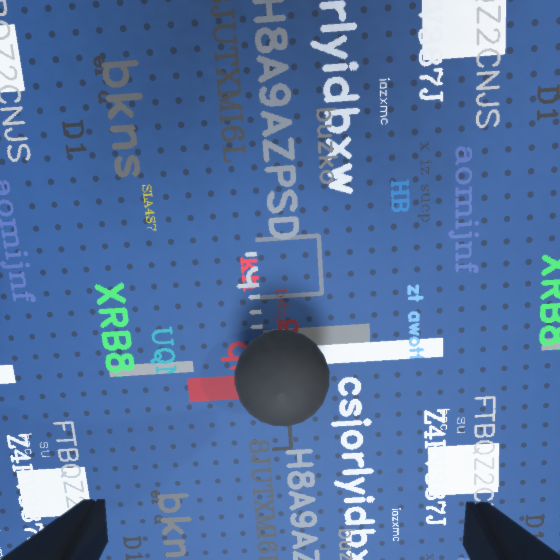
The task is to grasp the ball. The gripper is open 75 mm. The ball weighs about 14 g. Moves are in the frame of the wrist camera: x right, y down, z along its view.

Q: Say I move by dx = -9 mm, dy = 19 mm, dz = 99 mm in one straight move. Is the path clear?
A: Yes.
